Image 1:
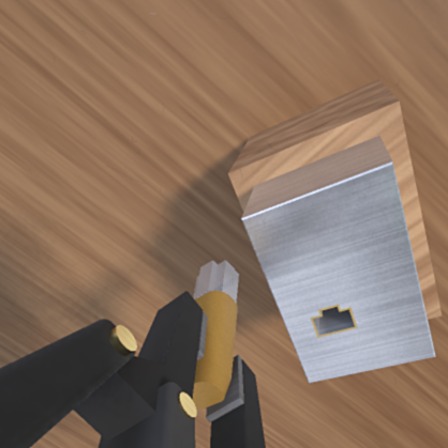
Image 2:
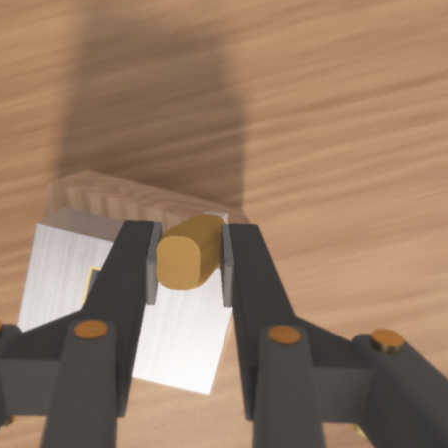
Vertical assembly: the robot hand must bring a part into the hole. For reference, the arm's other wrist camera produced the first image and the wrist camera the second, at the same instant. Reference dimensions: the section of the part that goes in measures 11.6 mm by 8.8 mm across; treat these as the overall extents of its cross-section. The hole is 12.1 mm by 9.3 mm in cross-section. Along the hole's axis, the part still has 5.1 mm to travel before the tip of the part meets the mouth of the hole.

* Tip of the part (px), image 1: [217, 275]
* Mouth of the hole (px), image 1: [333, 322]
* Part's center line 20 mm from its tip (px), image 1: [211, 318]
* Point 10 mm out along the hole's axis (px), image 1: [334, 339]
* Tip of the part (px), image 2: [216, 231]
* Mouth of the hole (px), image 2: [98, 288]
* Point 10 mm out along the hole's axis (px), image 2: [92, 299]
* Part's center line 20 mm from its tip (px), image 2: [203, 242]
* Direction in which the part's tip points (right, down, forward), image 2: [0.20, -0.16, 0.97]
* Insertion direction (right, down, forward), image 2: [-0.01, -0.22, 0.97]
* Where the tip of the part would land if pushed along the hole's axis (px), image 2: [215, 228]
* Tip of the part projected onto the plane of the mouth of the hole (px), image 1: [220, 267]
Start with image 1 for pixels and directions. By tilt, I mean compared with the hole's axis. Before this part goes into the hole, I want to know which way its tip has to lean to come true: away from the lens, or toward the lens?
Away from the lens
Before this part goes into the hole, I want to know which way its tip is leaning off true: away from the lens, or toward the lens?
Toward the lens
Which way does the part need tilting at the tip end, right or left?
Right
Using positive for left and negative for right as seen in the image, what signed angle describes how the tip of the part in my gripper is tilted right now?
6°
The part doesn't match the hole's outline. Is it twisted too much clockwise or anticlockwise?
anticlockwise
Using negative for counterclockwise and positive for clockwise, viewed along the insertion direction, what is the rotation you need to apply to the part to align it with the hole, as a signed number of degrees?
+13°
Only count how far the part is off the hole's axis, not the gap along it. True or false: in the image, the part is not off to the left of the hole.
False
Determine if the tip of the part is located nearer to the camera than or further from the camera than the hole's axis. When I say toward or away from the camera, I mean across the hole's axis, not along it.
Nearer
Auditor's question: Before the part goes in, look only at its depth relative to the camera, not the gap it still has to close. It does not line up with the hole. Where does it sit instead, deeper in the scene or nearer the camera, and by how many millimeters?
Nearer the camera, 14.4 mm
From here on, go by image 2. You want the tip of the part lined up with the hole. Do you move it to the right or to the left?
Left
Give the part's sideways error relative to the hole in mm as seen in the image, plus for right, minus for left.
+29.7 mm
